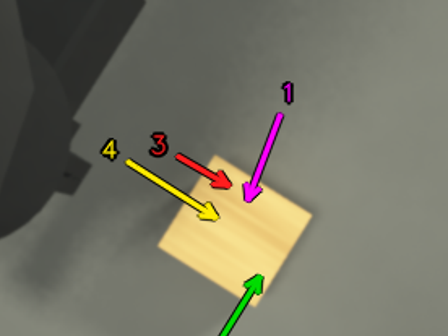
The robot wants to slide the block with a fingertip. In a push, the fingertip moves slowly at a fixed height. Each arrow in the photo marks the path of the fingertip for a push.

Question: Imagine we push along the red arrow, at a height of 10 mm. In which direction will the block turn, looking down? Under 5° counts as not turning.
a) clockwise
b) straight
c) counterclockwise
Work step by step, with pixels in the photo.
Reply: The push goes from (178, 156) to (227, 185).
In the photo, it goes mostly right.
The center of mass is at (236, 231).
The push's line passes above the center of mass.
Pushing right, above the center of mass, turns it clockwise.
Answer: a
